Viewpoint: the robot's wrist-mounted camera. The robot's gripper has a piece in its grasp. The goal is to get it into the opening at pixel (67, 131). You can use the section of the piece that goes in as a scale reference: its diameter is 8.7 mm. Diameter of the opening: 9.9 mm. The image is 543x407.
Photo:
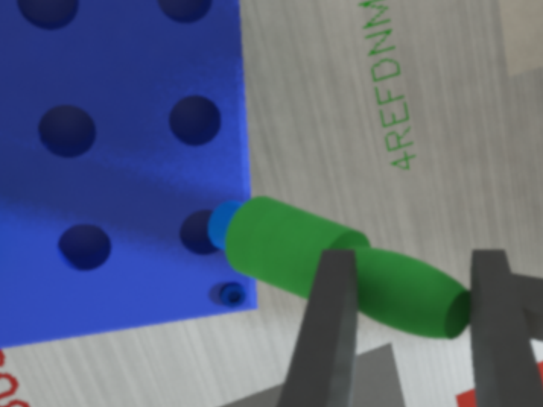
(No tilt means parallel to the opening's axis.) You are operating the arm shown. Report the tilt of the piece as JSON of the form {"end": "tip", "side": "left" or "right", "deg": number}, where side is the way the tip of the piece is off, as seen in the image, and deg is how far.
{"end": "tip", "side": "left", "deg": 28.9}
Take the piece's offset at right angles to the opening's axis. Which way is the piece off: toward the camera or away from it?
Away from the camera, 18 mm.
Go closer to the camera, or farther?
Closer.
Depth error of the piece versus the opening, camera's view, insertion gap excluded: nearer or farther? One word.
farther
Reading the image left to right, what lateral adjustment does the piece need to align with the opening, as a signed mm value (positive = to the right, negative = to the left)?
-19 mm
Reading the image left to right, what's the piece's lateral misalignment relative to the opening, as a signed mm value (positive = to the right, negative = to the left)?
+19 mm
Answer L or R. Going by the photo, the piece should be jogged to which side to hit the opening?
L
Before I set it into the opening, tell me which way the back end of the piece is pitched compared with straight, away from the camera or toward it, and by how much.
Away from the camera by 10.1°
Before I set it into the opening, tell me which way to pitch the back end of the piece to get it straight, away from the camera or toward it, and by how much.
Toward the camera by 10.1°
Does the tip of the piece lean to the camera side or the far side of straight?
It leans to the camera side, by 10.1°.
